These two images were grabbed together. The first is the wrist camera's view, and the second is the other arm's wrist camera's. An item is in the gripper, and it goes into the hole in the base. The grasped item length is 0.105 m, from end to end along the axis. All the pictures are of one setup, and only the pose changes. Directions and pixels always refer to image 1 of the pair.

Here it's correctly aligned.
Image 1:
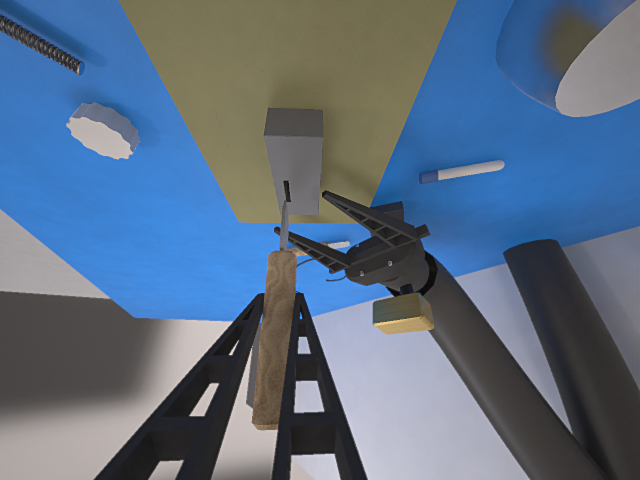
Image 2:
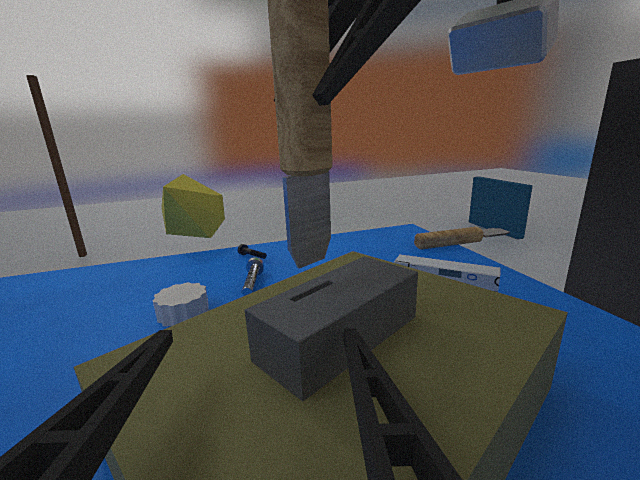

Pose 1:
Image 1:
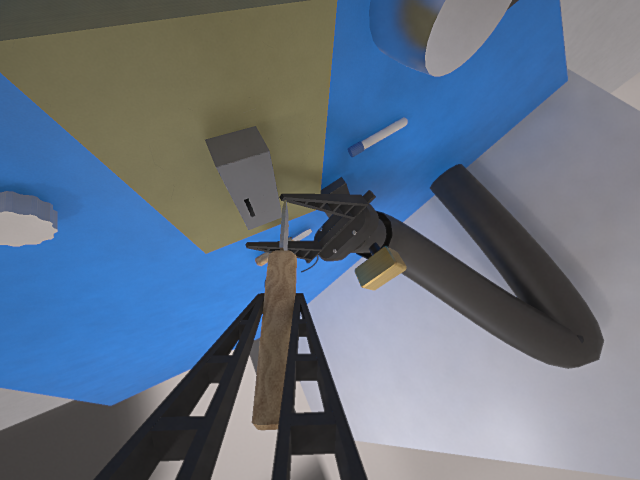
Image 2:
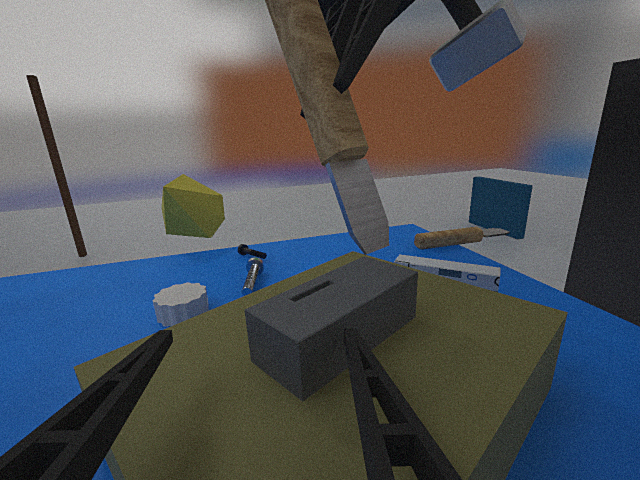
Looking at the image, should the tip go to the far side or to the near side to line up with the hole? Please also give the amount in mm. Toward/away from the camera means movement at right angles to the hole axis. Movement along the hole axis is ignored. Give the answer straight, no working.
11 mm to the far side
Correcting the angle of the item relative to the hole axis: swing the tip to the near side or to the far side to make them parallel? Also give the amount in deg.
4 degrees to the near side
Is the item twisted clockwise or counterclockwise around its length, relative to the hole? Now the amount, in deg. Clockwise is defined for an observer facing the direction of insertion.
0 degrees
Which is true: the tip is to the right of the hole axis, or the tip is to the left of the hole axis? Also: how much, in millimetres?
22 mm right
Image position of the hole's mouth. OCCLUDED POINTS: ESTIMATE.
(250, 208)
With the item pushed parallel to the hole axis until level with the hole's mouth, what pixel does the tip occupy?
(275, 186)

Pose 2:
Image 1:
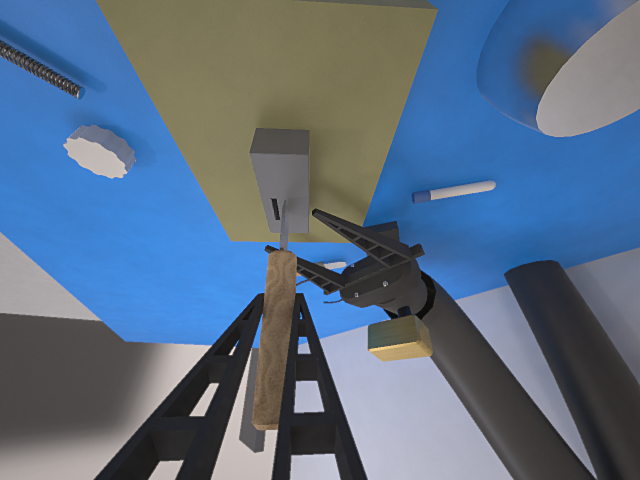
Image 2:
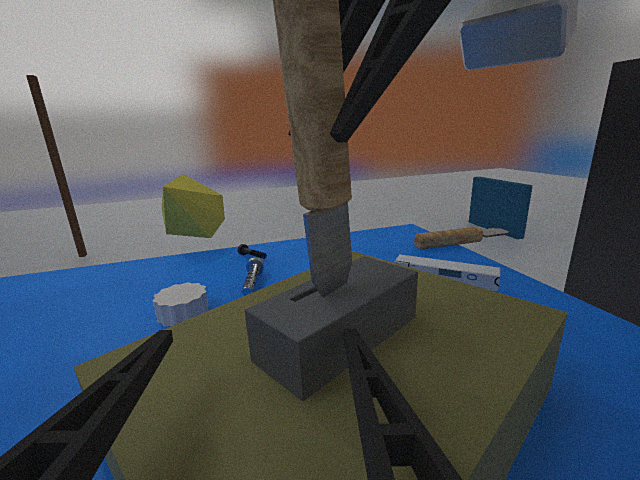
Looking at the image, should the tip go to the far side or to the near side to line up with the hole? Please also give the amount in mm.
6 mm to the far side
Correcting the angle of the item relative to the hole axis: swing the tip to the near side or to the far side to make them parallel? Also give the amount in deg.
5 degrees to the far side
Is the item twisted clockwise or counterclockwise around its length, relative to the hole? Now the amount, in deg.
0 degrees
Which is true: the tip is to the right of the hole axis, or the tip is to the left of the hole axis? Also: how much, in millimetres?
6 mm right
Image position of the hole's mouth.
(276, 210)
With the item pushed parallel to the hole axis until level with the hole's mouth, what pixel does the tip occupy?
(286, 205)
